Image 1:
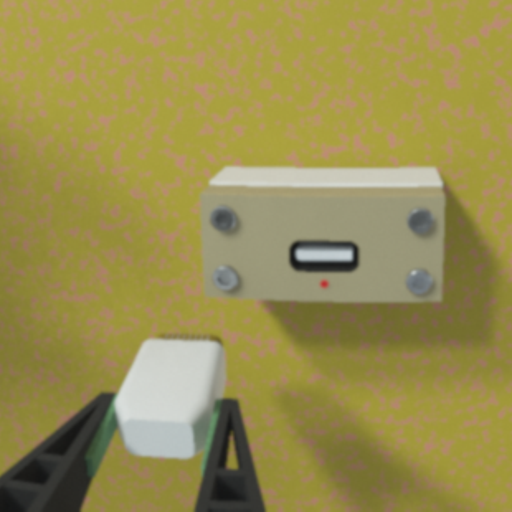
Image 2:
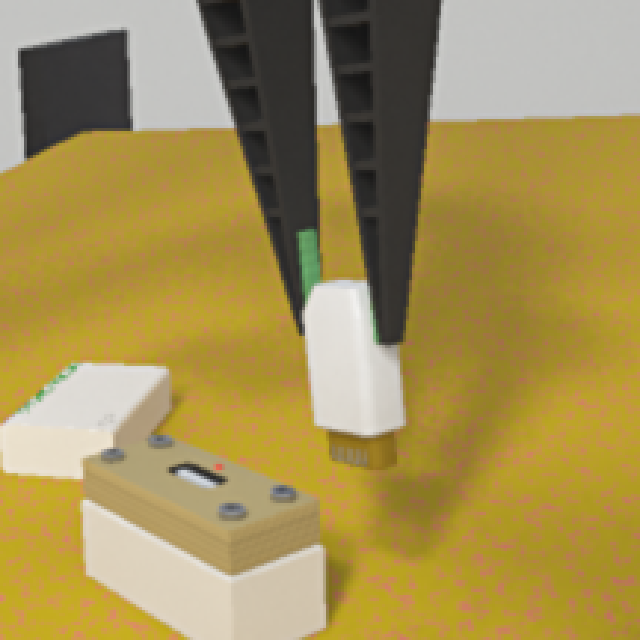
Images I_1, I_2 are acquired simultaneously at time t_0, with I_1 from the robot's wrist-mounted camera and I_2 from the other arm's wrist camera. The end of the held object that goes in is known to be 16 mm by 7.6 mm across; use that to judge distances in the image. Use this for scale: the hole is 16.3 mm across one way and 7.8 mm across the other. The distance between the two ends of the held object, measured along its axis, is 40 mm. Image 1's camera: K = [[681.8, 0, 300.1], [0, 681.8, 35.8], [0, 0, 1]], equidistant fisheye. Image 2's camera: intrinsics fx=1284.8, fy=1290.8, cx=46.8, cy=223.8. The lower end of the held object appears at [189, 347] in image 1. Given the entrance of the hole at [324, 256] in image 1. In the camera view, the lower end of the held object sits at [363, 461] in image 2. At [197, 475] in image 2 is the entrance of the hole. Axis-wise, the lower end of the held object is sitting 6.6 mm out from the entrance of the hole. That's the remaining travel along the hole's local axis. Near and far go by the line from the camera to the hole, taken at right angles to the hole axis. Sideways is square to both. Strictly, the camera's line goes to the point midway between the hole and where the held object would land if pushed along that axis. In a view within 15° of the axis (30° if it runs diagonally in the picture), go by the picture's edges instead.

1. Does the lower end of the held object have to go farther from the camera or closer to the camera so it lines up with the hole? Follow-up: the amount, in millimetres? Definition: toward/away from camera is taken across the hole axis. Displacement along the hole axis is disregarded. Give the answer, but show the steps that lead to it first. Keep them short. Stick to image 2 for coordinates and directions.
Image 2: tip at [363, 461], hole at [197, 475]
Image 1: tip at [189, 347], hole at [324, 256]
Let g be the gap along the axis, d the offset away from image 2's camera, and s the offset to the right in image 2
s ≈ 37.5 mm
In image 2 it looks 2.1 mm out along the axis: 0.93 g + 0.37 d - 0.02 s = 2.1
In image 1 it looks -25.7 mm across the axis (right is positive): 0.88 d - 0.48 s = -25.7
Solving: g = 6.5 mm, d = -8.8 mm
=> 8.8 mm farther
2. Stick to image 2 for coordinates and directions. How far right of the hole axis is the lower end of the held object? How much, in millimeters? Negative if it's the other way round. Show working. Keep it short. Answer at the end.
Tip at [363, 461], hole at [197, 475]
Gap along the axis ≈ 6.6 mm
Pushed straight in, it lands at [363, 490]
Its miss has a component of 166.1 px right
Scale that way ≈ 4.43 px/mm
Offset = 166.1 / 4.43 = 37.5 mm
=> 37.5
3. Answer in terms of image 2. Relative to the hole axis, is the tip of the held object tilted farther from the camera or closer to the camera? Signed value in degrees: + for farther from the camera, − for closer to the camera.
-5
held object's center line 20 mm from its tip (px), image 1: [175, 388]
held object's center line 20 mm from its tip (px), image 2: [354, 373]
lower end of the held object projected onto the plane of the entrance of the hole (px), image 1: [196, 336]
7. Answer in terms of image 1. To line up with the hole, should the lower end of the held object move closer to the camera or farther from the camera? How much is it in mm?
33.0 mm closer
